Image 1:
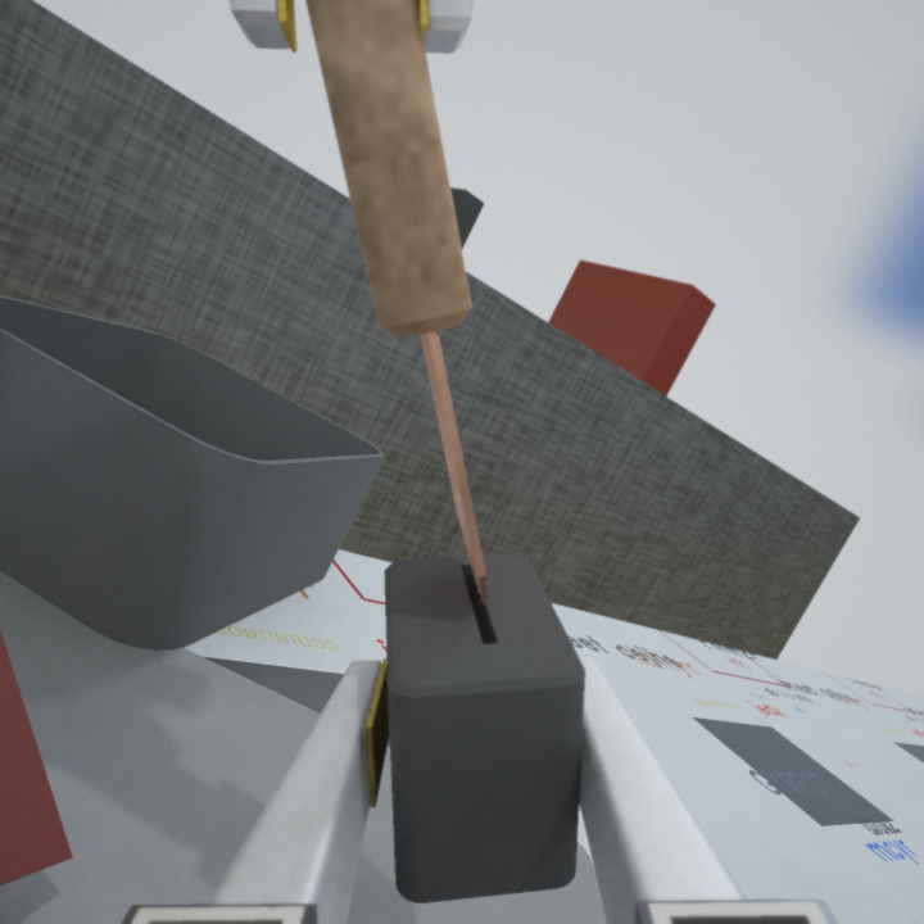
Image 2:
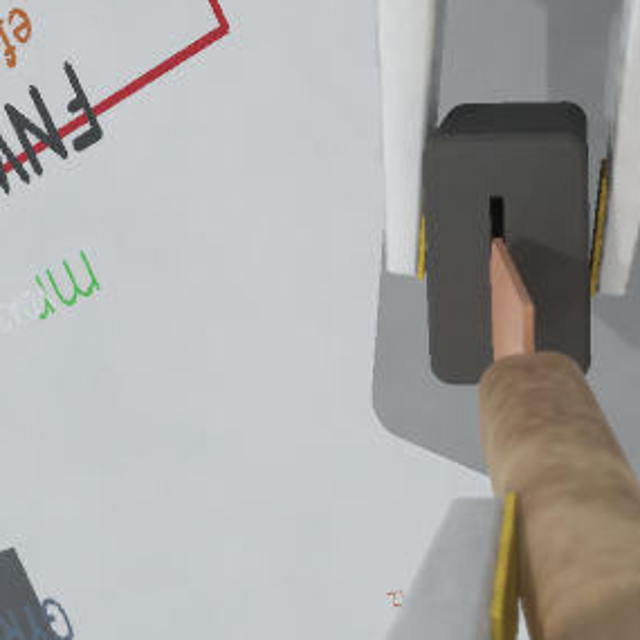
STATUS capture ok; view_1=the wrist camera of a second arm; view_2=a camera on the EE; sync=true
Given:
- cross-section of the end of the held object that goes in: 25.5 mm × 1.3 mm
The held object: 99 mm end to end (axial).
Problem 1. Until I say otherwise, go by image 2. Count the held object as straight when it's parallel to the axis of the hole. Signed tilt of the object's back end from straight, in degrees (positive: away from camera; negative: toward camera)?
-3.2°
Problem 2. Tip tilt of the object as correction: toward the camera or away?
As correction, the tip should be tilted 3.2° toward the camera.
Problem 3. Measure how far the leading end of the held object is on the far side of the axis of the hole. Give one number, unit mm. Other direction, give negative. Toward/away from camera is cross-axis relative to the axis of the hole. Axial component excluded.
4.3
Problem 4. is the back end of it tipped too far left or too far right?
right
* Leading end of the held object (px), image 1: (479, 585)
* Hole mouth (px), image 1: (477, 599)
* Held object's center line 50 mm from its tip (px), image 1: (414, 268)
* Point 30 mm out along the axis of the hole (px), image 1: (477, 409)
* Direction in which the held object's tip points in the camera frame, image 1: [0.19, 0.94, 0.30]
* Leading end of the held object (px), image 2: (493, 304)
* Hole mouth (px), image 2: (499, 278)
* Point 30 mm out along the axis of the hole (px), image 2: (482, 344)
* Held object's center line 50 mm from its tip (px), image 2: (540, 430)
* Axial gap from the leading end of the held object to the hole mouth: 0.3 mm
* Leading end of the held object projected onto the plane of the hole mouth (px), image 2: (494, 304)
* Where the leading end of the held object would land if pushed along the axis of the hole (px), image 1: (479, 587)
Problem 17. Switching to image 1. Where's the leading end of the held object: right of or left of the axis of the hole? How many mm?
Right, 0.3 mm
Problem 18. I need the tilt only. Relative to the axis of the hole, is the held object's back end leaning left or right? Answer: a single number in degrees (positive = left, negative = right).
10.4
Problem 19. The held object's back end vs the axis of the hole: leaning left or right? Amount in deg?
Left, 10.4°
